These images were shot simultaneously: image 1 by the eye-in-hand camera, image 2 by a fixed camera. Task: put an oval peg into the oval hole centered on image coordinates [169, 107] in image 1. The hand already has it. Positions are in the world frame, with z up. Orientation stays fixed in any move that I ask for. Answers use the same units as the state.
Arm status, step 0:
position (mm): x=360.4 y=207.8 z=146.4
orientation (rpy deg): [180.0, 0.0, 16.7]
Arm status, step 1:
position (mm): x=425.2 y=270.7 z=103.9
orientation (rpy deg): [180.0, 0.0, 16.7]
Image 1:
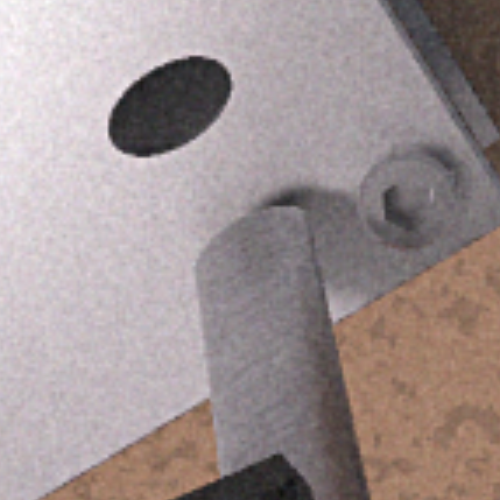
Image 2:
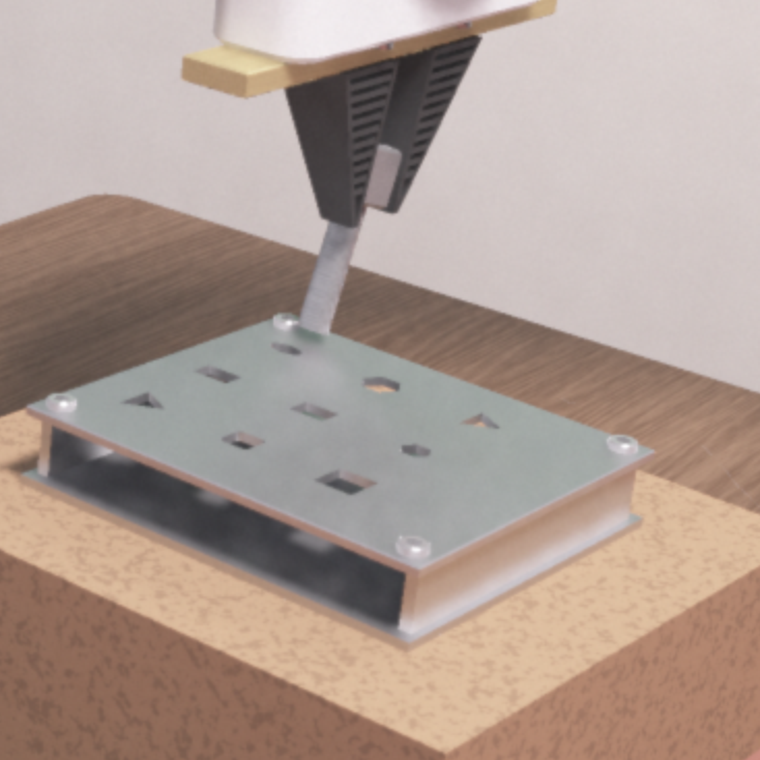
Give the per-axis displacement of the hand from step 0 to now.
x=64.8 y=62.9 z=-42.5
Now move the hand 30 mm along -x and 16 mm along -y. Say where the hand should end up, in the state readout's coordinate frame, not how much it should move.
x=395.2 y=254.7 z=103.9
